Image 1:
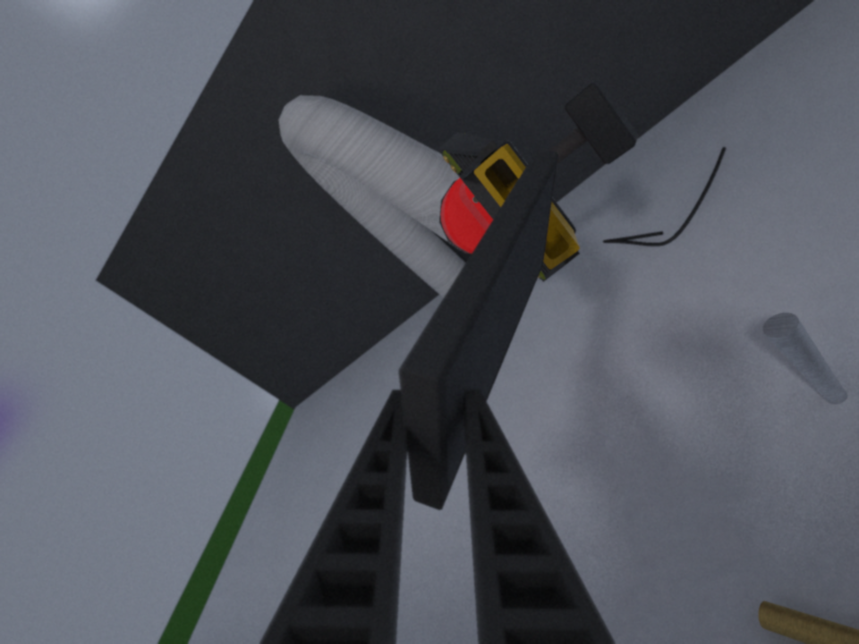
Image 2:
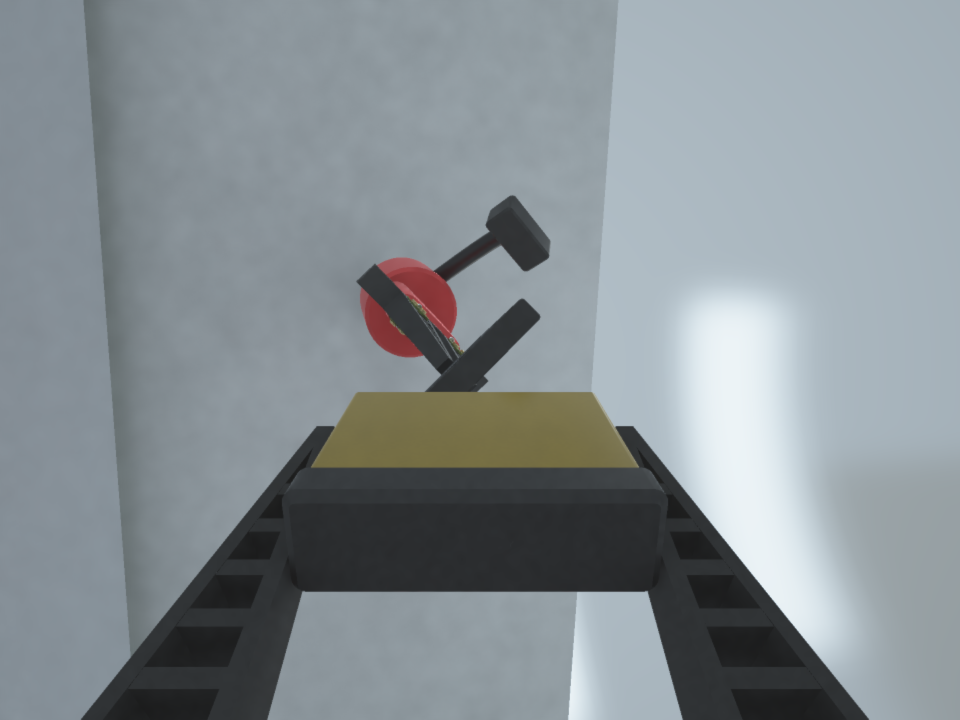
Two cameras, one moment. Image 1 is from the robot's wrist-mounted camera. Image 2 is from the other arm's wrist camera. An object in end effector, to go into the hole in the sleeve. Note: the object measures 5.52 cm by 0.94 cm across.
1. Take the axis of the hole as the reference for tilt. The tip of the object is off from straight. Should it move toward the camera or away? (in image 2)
away
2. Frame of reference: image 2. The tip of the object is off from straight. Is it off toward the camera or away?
toward
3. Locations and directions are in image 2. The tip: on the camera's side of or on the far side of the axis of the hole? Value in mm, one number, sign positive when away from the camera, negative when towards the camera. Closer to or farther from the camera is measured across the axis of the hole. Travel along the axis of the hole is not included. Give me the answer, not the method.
-6.7
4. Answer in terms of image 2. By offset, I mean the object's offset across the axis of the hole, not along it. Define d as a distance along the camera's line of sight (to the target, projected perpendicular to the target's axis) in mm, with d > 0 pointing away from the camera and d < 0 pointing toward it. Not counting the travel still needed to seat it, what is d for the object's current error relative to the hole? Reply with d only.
-6.7
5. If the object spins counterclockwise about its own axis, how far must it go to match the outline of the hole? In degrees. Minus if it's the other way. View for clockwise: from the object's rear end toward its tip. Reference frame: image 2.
44
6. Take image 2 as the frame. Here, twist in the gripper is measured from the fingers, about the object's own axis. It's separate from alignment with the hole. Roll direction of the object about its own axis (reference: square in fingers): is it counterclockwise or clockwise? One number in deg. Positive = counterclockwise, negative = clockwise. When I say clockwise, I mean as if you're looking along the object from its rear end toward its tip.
2
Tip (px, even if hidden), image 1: [539, 212]
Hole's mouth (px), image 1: [527, 210]
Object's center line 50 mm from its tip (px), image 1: [509, 273]
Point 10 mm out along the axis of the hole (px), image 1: [527, 213]
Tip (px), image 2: [473, 366]
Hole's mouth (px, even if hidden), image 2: [474, 424]
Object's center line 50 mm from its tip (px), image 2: [462, 371]
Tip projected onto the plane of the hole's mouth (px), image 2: [472, 401]
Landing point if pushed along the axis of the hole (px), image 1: [538, 202]
